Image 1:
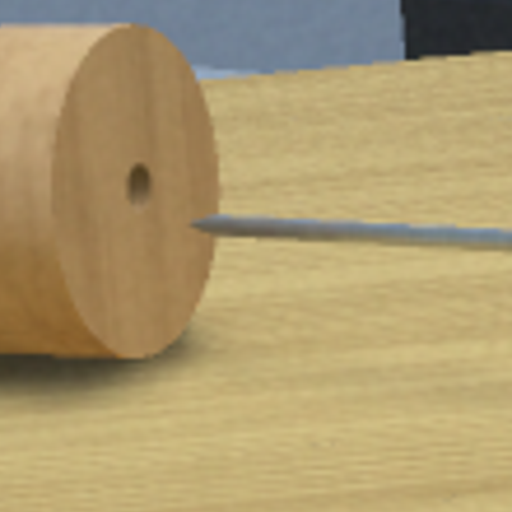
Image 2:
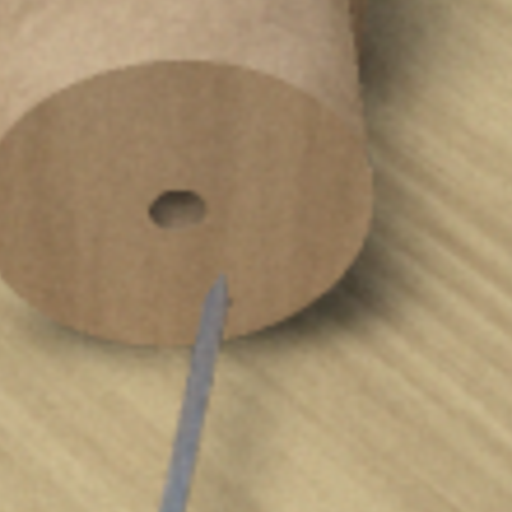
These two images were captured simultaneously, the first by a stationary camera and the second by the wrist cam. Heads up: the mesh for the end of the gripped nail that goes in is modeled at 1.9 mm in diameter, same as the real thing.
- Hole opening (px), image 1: [139, 187]
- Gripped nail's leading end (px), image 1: [190, 223]
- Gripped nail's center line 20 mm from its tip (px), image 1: [364, 233]
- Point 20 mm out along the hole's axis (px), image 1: [338, 189]
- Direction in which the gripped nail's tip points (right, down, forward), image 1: [-0.67, 0.07, 0.74]
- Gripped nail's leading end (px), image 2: [222, 274]
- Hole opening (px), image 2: [178, 210]
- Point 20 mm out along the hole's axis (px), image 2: [190, 414]
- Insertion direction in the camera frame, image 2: [-0.02, -0.78, 0.63]
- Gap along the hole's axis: 3.0 mm
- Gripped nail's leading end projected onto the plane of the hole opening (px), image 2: [220, 245]
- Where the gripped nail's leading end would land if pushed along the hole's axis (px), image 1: [162, 223]
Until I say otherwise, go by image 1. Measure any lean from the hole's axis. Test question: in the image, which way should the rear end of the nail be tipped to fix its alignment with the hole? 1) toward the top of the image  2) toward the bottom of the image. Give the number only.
1
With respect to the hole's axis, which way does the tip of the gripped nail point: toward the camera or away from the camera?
Away
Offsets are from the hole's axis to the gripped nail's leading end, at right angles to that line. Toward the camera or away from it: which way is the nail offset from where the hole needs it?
Away
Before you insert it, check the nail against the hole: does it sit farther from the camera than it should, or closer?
Farther
